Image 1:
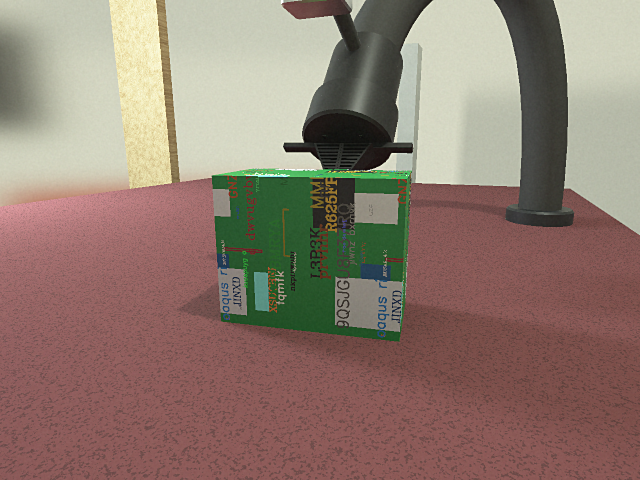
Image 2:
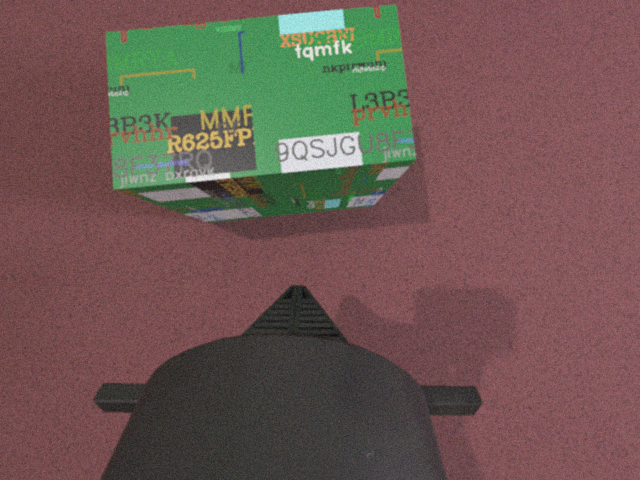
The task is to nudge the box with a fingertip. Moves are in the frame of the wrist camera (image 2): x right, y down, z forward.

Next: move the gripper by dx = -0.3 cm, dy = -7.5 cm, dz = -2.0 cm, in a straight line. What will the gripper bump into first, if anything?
The box

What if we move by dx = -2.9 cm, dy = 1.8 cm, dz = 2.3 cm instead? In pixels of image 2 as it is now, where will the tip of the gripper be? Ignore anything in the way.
(246, 316)

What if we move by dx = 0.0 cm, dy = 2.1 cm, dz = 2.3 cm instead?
(301, 322)

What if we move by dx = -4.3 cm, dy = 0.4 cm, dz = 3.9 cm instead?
(229, 285)

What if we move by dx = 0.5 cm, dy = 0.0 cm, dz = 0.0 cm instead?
(310, 290)
